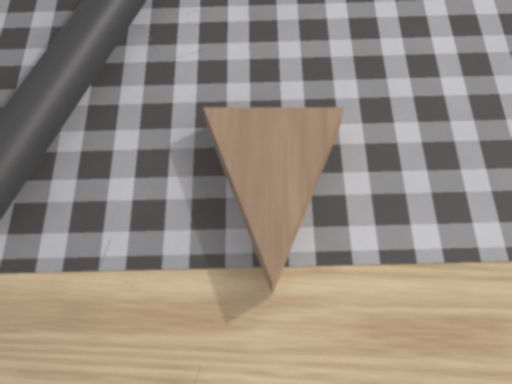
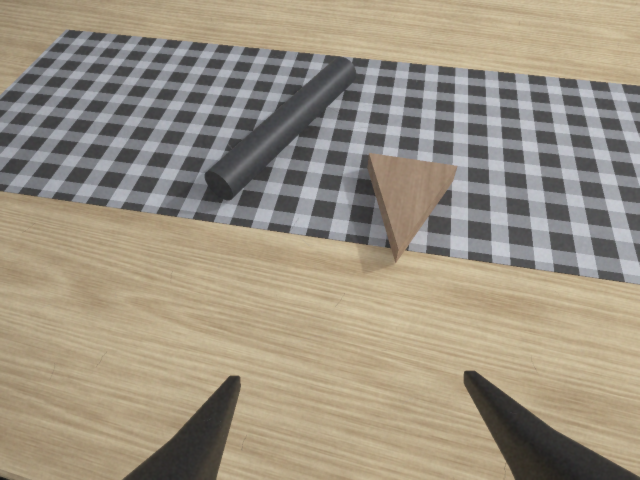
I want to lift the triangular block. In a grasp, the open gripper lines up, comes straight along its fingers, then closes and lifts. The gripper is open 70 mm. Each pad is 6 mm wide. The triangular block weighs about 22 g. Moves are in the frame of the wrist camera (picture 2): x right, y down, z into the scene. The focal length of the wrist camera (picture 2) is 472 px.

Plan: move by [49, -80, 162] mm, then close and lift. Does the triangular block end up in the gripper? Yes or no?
No

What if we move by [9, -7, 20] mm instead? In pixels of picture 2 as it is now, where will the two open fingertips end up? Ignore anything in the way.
[275, 346] and [471, 342]

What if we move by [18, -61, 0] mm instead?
[298, 186] and [521, 181]
